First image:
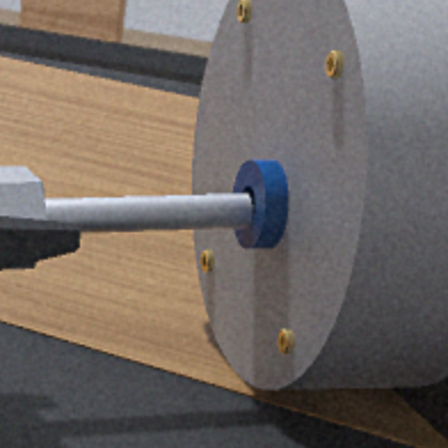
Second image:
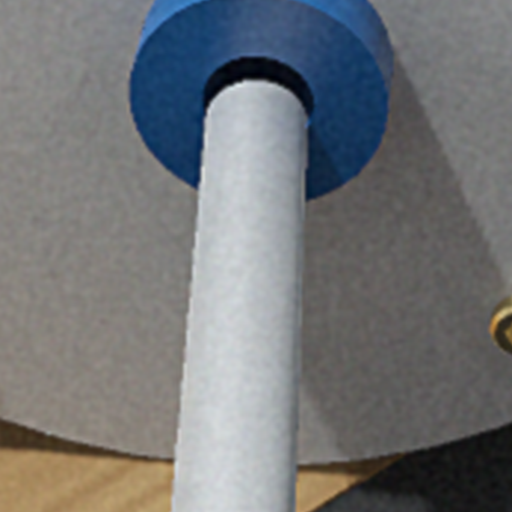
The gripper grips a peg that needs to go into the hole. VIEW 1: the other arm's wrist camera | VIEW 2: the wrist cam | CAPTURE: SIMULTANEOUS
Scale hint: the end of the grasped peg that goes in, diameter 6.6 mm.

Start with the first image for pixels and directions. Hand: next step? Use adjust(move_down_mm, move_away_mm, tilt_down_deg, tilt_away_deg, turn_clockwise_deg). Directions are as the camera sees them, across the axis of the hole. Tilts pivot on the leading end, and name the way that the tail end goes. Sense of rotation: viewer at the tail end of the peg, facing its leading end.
adjust(-1.2, -0.4, -2, 4, 0)
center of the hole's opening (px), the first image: (247, 204)
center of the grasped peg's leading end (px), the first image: (244, 210)
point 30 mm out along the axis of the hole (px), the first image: (100, 203)
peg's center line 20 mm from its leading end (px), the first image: (149, 213)
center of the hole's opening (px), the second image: (258, 102)
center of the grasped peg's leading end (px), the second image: (256, 122)
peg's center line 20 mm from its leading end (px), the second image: (243, 334)
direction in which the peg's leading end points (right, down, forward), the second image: [-0.02, -0.49, 0.87]
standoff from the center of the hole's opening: 0 mm
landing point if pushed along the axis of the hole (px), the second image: (257, 118)
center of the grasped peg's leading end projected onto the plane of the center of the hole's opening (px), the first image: (246, 210)

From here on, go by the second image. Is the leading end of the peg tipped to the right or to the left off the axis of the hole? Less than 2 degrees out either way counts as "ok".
left
